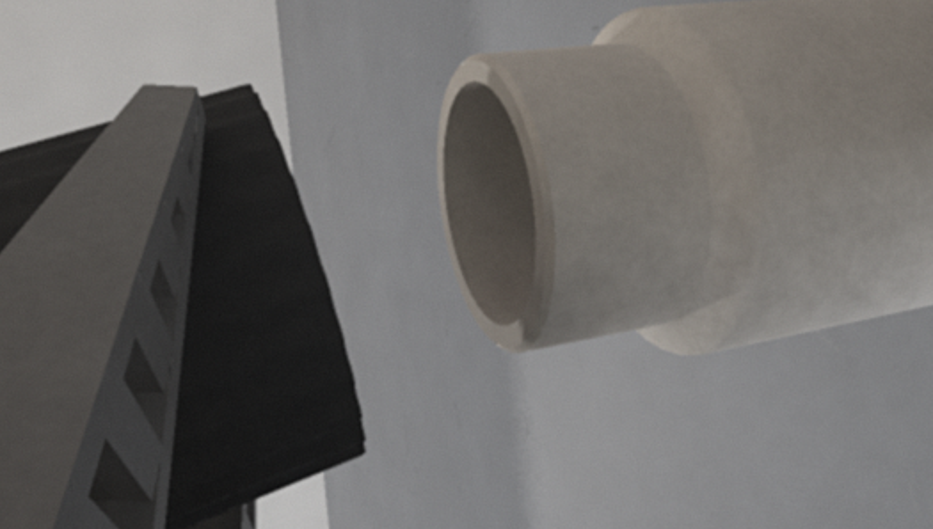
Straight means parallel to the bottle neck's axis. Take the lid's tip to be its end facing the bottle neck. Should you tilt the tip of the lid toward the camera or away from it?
away
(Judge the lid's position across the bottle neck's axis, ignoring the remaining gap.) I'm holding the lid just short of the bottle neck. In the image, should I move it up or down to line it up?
up
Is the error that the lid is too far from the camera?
Yes
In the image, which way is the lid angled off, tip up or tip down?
Tip up
